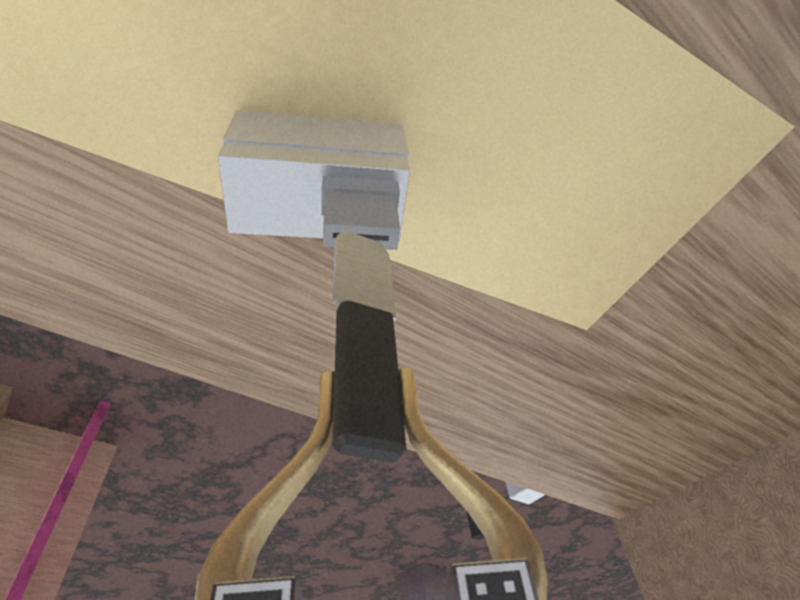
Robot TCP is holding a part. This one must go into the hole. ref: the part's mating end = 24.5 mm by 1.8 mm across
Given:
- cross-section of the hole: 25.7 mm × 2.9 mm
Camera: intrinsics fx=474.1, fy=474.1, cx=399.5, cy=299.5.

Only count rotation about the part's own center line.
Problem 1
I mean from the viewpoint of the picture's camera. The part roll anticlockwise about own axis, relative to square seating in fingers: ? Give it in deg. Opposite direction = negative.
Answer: -24.2
